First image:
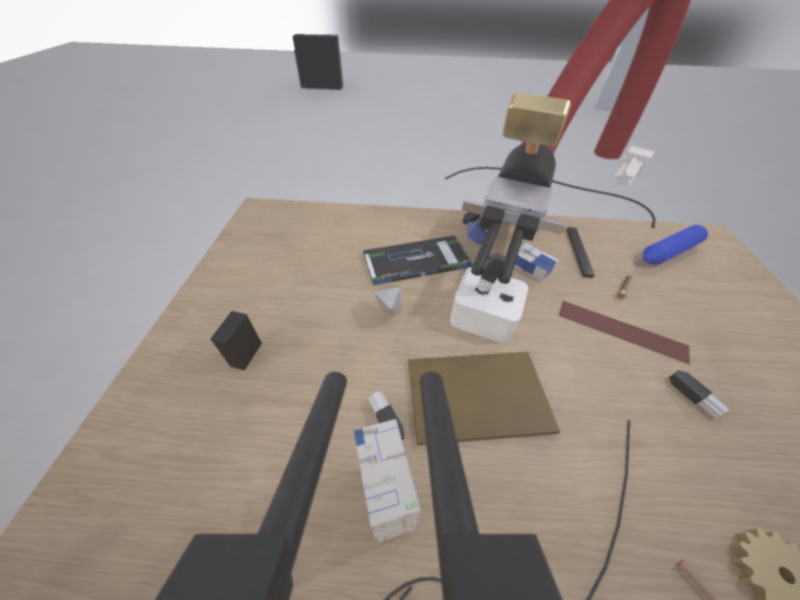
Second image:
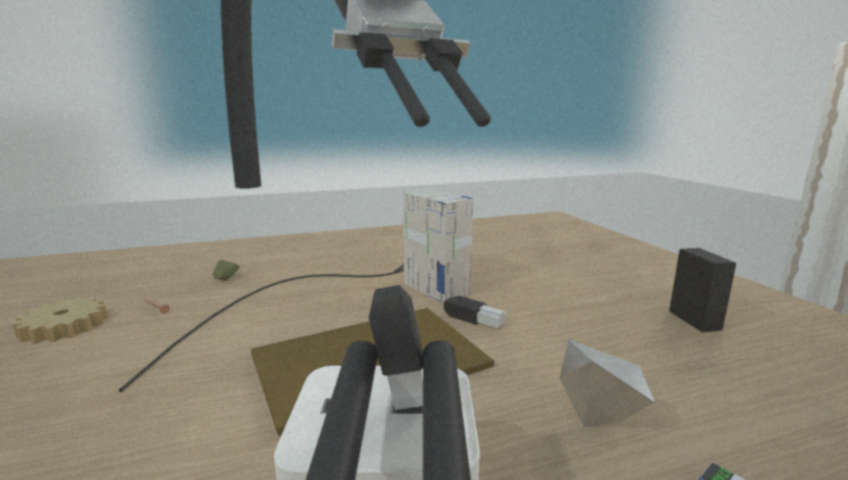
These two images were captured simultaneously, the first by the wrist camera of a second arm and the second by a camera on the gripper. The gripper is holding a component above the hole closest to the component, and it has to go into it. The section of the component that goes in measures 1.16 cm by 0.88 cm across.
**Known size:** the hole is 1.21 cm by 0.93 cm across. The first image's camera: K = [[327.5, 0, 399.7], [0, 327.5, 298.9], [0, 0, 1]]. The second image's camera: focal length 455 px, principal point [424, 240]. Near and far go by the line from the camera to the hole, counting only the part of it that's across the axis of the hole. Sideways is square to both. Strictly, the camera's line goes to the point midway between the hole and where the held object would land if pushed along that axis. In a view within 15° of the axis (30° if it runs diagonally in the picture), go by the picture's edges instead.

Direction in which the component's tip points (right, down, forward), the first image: [-0.18, 0.60, 0.78]
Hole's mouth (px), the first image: [482, 289]
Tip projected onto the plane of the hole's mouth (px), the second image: [412, 407]
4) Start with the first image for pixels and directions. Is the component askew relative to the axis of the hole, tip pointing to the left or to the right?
Left
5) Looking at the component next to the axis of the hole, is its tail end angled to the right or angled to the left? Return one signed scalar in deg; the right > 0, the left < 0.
+10.5
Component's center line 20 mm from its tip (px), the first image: [490, 274]
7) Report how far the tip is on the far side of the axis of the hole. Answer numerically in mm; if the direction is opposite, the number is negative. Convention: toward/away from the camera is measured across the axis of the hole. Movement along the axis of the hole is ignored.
+1
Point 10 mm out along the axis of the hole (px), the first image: [484, 282]
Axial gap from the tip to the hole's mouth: 2 mm
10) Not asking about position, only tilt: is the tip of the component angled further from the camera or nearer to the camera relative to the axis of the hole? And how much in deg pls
0.5° further
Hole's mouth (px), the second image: [410, 405]
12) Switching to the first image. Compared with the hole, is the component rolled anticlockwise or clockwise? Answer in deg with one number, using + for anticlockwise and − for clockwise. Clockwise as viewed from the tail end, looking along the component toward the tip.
+0.3
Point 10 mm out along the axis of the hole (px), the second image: [410, 381]
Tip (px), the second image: [411, 401]
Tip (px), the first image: [482, 287]
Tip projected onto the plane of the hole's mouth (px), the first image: [481, 289]
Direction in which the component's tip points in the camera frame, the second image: [0.18, 0.94, 0.28]
